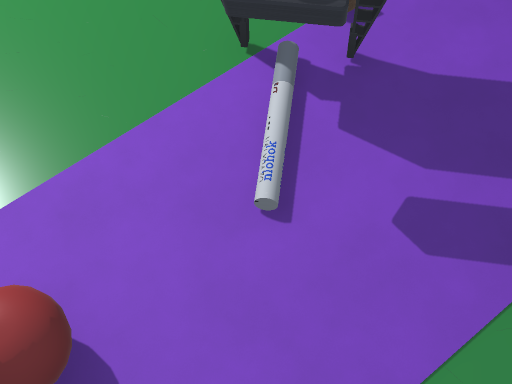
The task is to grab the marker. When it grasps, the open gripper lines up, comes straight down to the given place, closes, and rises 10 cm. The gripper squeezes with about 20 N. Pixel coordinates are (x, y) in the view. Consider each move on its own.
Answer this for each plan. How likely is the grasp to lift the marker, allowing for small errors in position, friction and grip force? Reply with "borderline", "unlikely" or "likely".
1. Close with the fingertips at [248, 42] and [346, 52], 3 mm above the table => borderline
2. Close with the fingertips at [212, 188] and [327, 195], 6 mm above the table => likely
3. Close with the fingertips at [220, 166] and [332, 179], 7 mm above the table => likely
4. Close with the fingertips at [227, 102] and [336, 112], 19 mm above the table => unlikely
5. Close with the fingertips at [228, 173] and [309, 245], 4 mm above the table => unlikely
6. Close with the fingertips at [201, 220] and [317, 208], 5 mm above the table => unlikely
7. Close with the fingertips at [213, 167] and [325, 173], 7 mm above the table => likely
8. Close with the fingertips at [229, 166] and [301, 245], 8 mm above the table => unlikely
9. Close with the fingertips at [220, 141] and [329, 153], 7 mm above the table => likely
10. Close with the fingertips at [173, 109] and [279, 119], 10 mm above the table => unlikely
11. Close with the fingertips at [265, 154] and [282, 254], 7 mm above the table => unlikely
